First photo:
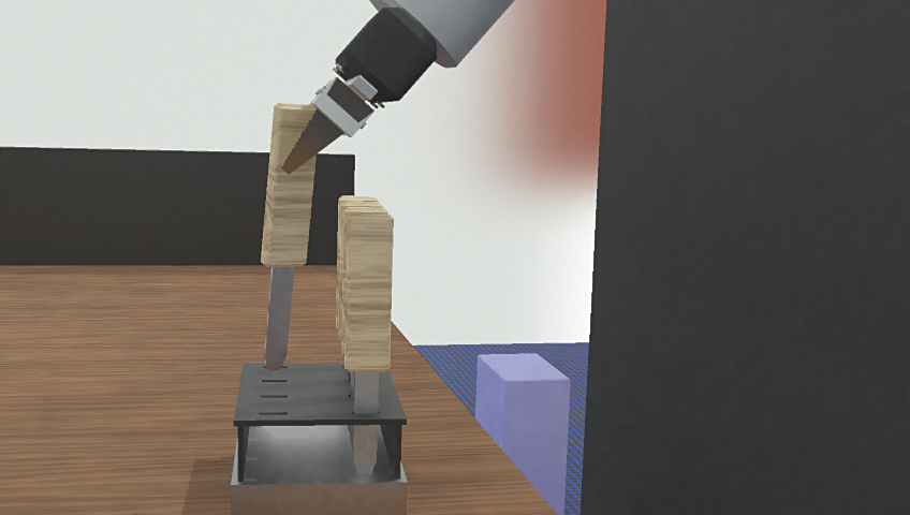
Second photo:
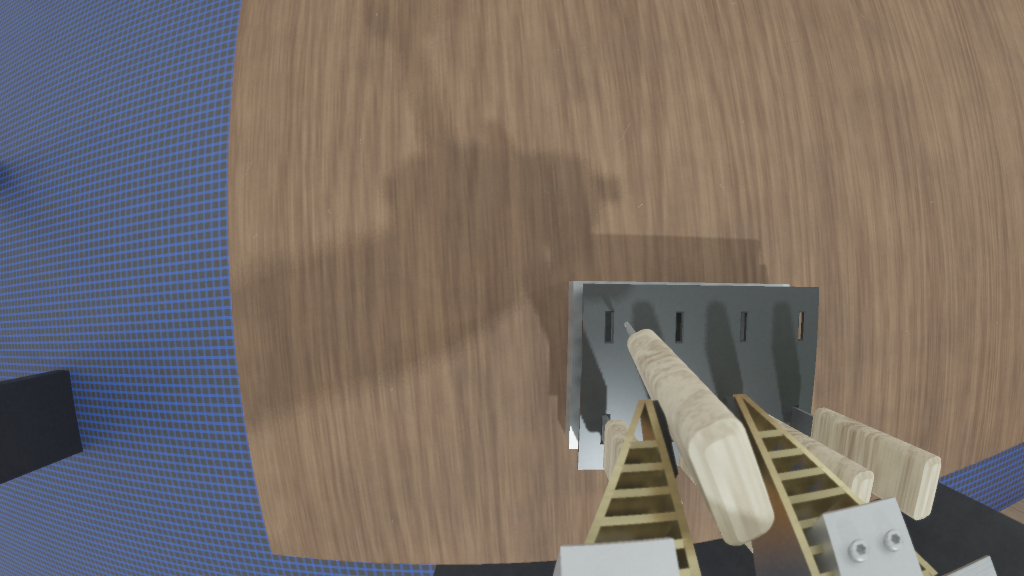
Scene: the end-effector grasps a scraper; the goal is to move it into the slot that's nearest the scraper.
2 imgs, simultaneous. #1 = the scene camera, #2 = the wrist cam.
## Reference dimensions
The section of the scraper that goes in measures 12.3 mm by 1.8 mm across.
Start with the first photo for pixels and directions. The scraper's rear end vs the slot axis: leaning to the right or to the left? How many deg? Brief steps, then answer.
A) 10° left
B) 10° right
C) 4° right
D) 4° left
Leading end at [273, 370]
50 mm back along its center line: [282, 276]
If it were straight, that would be at [275, 274]
The difference has a component of 7.2 px to the right
At about 1.98 px/mm, that's 7.2 / 1.98 = 3.6 mm
Its rear end leans asin(3.6 / 50) = 4° that way, so its leading end points to the left
=> C

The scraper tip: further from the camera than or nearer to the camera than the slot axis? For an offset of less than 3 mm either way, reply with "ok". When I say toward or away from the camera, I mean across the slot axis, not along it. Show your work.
Leading end at [273, 370], slot at [273, 413]
Gap along the axis ≈ 21.8 mm
Pushed straight in, it lands at [273, 411]
Its miss has a component of 2.5 px further from the camera
Scale that way ≈ 0.54 px/mm
Offset = 2.5 / 0.54 = 4.6 mm
=> further

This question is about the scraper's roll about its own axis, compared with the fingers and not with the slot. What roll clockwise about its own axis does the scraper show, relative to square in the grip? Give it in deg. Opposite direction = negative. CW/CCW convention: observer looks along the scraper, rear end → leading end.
-26

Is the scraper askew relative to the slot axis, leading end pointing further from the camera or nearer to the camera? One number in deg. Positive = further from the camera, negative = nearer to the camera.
5

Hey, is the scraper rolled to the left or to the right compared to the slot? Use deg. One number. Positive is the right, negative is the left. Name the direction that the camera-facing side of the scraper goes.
27

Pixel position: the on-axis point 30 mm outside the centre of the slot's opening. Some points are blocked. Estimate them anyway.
[273, 356]

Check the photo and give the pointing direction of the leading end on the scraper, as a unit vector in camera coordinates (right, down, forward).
[-0.12, 0.97, 0.21]

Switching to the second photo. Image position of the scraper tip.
[629, 332]

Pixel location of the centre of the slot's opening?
[609, 327]

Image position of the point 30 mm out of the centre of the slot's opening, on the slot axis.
[622, 334]

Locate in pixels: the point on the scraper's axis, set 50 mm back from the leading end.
[649, 360]

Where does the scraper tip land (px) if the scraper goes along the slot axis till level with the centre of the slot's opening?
[619, 327]
